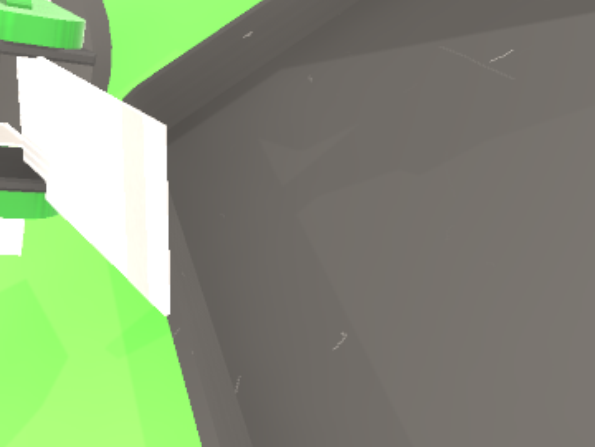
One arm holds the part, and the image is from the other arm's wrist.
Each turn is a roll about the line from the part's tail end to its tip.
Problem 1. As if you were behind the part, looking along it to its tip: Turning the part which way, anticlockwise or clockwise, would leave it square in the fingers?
Anticlockwise
